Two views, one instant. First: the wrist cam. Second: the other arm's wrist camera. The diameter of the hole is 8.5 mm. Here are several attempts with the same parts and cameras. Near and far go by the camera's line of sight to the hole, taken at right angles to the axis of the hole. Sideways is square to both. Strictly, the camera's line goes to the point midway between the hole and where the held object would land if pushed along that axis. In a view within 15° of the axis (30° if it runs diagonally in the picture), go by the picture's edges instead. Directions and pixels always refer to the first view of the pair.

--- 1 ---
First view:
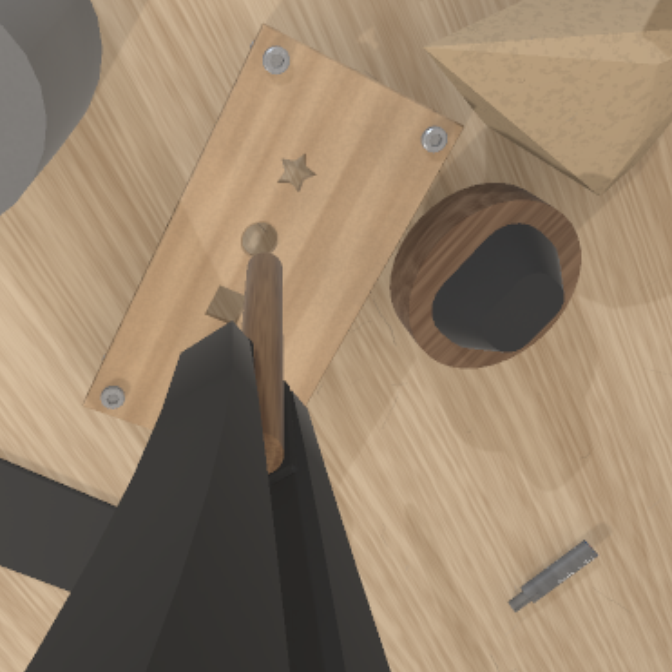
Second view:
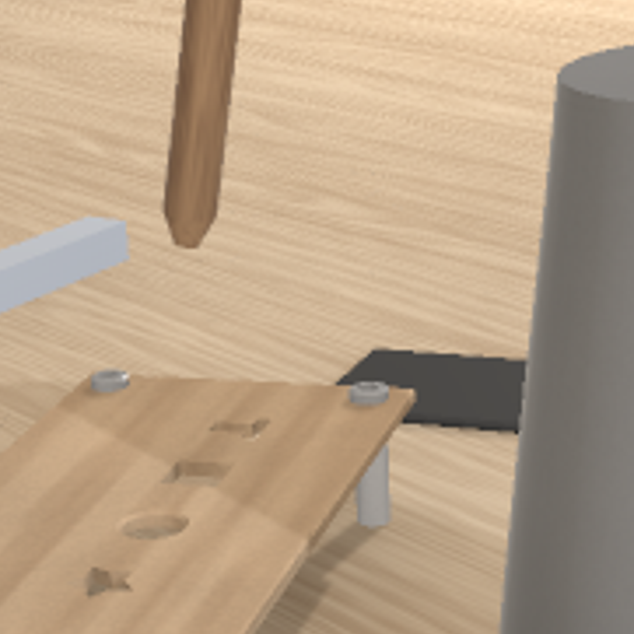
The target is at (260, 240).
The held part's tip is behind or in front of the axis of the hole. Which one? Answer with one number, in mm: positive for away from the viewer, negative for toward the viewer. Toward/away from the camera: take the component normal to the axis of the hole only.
-11

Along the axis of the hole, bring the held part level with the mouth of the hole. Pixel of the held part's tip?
(235, 201)

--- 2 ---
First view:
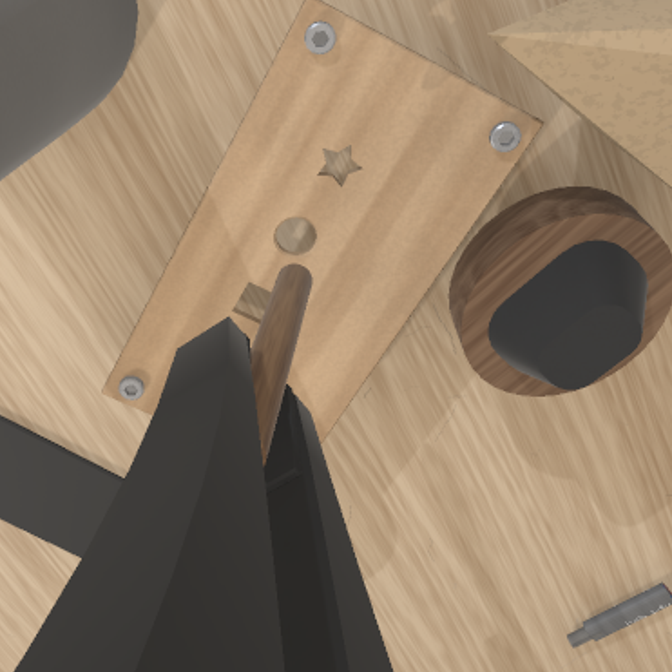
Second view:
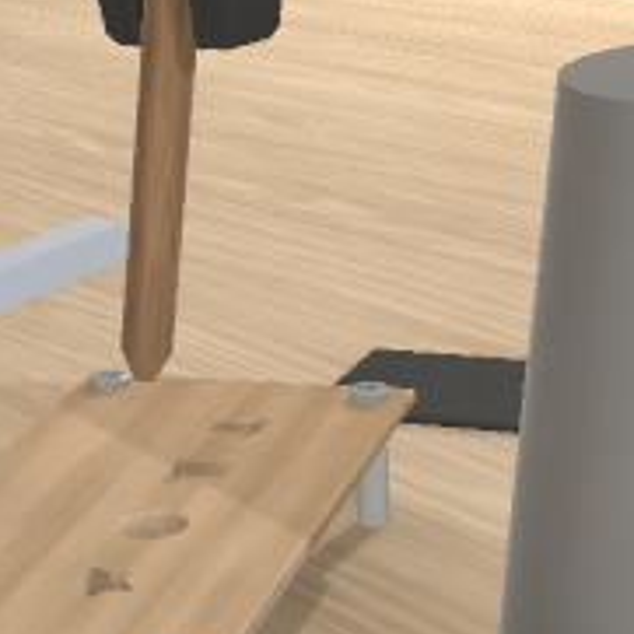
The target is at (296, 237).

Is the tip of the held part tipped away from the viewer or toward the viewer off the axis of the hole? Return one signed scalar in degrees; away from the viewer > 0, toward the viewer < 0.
5

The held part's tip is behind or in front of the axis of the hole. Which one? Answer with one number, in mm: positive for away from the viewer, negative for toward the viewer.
-2

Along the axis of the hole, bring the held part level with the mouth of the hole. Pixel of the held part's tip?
(295, 229)

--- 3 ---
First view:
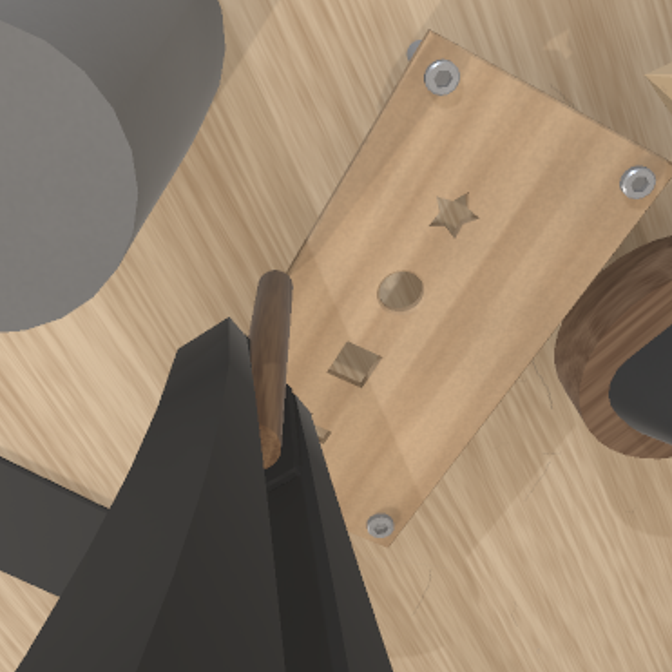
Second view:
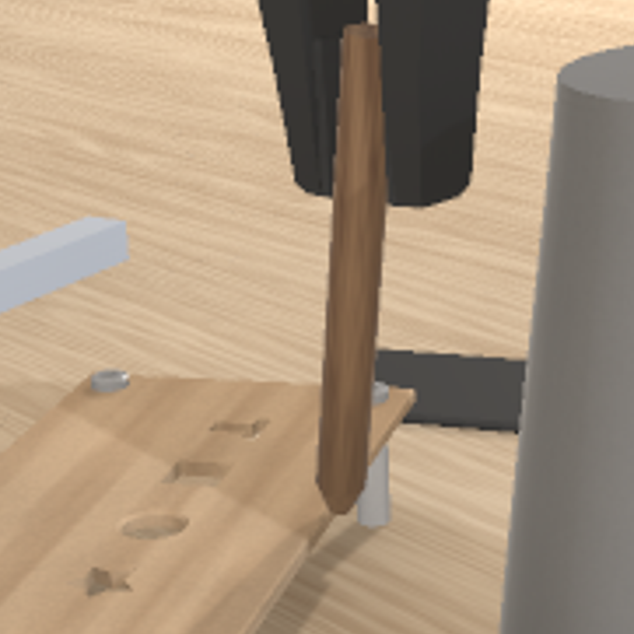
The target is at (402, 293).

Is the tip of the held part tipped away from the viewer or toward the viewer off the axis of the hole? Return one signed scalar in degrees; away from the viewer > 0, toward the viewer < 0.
7

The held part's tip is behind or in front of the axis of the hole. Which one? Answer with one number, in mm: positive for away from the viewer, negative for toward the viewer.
-9

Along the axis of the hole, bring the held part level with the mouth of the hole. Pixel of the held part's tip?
(276, 279)
